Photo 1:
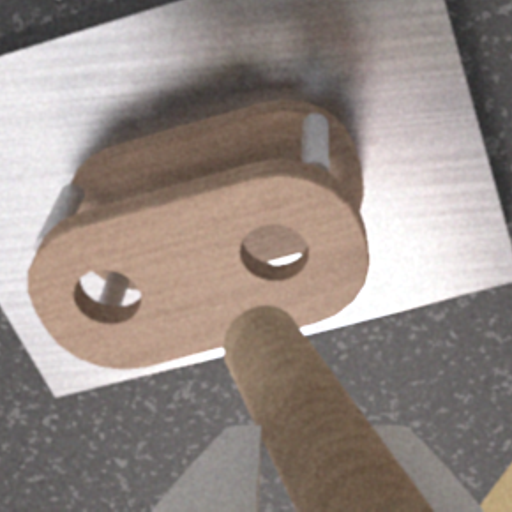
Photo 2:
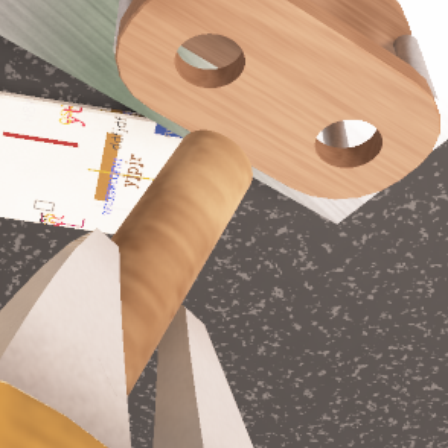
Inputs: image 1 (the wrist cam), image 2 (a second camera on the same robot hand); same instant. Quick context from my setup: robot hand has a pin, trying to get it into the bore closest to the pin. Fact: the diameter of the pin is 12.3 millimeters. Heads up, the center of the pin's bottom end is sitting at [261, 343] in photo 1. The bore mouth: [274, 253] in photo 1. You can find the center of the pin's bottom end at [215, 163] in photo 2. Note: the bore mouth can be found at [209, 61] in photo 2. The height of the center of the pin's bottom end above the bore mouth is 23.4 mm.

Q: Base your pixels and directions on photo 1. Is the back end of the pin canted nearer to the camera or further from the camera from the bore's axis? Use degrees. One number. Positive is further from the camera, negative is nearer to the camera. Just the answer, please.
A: -20
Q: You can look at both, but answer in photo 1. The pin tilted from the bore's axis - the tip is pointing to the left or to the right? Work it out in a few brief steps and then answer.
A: Tip at [261, 343]
30 mm back along its center line: [319, 440]
If it were straight, that would be at [247, 511]
The difference has a component of 65.6 px to the right
At about 8.11 px/mm, that's 65.6 / 8.11 = 8.1 mm
Its back end leans asin(8.1 / 30) = 16° that way, so its tip points to the left
Answer: Left
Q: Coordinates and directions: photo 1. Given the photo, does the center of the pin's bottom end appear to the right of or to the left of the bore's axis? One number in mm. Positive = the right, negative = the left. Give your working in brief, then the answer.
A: Tip at [261, 343], bore at [274, 253]
Gap along the axis ≈ 23.4 mm
Pushed straight in, it lands at [269, 253]
Its miss has a component of 4.9 px to the left
Scale that way ≈ 5.57 px/mm
Offset = 4.9 / 5.57 = 0.9 mm
Answer: -0.9
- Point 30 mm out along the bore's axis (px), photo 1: [265, 374]
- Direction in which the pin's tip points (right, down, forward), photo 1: [-0.30, -0.12, 0.95]
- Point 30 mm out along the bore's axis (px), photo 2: [212, 192]
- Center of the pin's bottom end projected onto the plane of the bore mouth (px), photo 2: [212, 64]
